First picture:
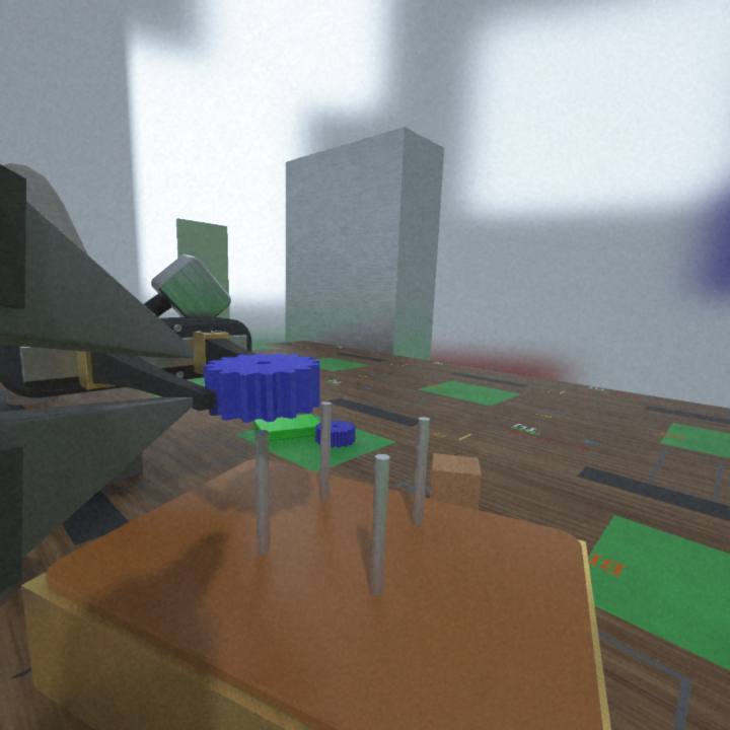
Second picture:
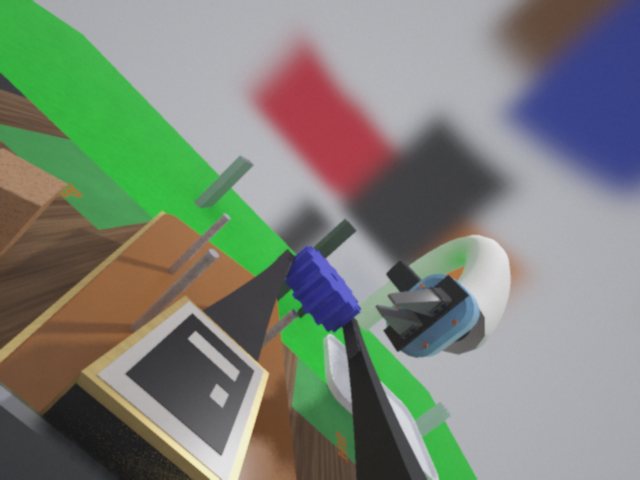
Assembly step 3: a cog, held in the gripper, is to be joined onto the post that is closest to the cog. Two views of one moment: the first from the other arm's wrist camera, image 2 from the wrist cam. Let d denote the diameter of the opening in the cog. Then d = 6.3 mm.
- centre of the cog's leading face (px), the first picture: x=265, y=404
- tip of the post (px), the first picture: x=262, y=432
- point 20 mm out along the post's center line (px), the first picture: x=261, y=387
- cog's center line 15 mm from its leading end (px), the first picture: x=264, y=370
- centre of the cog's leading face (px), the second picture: x=310, y=296
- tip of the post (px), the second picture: x=295, y=312
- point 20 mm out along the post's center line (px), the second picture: x=320, y=290
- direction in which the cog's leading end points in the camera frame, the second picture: [-0.76, 0.64, 0.11]
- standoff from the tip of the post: 12.7 mm
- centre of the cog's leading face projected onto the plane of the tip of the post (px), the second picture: x=294, y=310
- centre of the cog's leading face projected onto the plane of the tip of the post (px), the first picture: x=265, y=432

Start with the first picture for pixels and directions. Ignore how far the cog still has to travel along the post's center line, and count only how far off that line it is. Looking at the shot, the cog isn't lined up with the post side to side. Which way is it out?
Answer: Right

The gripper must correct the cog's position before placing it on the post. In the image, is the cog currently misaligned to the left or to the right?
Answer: To the right

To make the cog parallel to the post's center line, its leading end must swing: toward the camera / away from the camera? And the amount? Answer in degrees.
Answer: toward, 1 degree

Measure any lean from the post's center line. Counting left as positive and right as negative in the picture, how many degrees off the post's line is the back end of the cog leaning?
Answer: 2°

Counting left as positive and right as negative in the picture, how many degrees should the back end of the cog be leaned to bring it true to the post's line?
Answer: -2°
